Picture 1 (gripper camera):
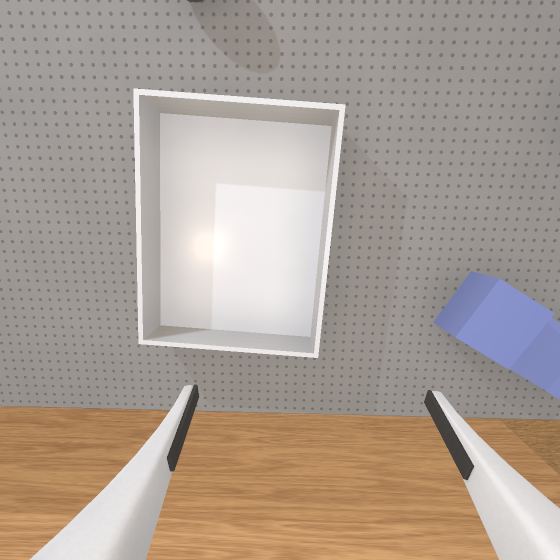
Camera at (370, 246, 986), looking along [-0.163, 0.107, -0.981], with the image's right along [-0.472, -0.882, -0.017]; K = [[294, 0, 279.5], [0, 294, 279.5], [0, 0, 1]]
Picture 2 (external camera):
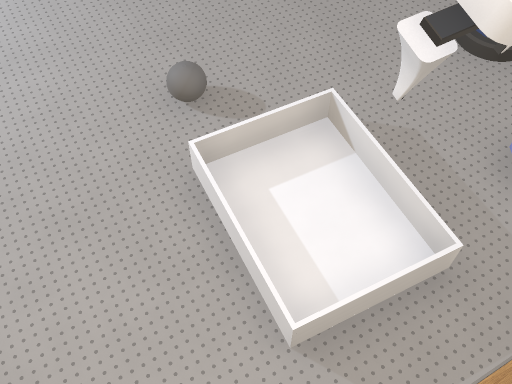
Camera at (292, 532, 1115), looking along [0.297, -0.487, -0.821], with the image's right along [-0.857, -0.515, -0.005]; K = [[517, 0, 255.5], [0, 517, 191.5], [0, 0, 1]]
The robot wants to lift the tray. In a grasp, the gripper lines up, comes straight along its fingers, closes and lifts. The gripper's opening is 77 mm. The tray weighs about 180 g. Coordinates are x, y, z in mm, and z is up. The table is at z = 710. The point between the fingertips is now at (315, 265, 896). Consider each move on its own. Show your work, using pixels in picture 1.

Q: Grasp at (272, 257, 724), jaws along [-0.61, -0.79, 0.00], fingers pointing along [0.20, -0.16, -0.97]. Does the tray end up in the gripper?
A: Open fingertips: (282, 314) and (363, 328)
Their height above the table: 14 mm
Way in: clear.
The fingers overlap it by 27 mm from their tips.
Width at the pads: 5 mm
Once gripped, the pads press on it about 5° from head-on.
Weight: about 180 g
Center of mass: (238, 233)
The pads can hold that.
Answer: Yes

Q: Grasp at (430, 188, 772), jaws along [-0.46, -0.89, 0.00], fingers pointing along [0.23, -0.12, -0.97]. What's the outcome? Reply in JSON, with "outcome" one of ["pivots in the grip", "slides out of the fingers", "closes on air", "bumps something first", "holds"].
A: Open fingertips: (261, 99) and (378, 96)
Their height above the table: 62 mm
Way in: clear.
Between the pads: nothing. They close 23 mm short of it.
Answer: {"outcome": "closes on air"}
